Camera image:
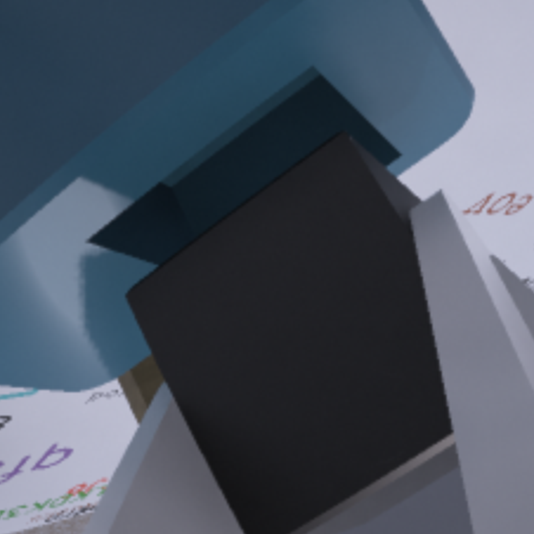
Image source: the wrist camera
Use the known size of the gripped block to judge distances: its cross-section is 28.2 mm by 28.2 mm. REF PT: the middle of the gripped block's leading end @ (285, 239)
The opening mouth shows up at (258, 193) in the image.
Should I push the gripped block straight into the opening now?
Yes. It's lined up and straight, so guide it straight in.
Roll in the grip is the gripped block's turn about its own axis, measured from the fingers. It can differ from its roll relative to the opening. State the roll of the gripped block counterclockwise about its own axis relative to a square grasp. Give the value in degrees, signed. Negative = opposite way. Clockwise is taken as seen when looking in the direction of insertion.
1
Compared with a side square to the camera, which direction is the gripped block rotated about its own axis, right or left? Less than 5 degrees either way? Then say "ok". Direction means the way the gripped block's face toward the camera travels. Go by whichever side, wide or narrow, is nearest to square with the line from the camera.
Left
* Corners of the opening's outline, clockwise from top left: (85, 241), (312, 65), (402, 155), (221, 285)
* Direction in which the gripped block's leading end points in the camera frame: [-0.51, -0.80, 0.33]
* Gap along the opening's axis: 6.5 mm
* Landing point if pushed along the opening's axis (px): (260, 194)
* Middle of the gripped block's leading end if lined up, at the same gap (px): (284, 238)
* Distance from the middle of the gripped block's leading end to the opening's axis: 0.5 mm
